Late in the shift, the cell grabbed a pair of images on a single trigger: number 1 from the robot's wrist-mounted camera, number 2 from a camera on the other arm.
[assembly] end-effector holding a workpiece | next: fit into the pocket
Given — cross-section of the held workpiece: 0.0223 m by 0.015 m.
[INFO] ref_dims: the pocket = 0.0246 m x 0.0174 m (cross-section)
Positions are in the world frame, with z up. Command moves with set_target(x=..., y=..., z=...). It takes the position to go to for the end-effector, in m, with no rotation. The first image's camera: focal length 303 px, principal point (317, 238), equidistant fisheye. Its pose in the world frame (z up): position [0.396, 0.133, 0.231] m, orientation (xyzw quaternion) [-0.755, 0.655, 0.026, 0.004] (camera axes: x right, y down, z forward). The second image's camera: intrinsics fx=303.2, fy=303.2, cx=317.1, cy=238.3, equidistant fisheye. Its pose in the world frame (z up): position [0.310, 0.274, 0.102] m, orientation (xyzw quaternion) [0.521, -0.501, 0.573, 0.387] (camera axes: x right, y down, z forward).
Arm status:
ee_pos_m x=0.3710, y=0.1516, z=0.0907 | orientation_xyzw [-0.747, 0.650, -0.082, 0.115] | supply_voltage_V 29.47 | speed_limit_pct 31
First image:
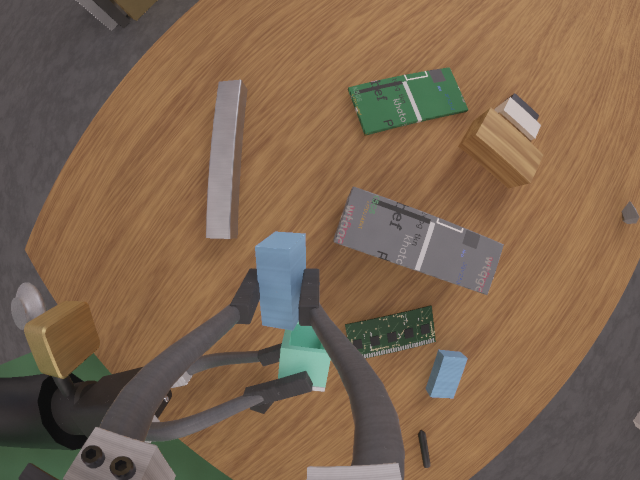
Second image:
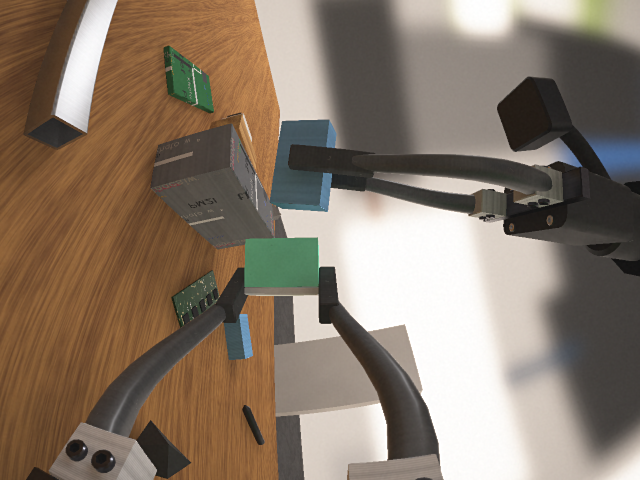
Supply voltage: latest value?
29.47 V

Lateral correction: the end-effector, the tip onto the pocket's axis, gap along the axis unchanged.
set_target(x=0.3722, y=0.1402, z=0.0822)
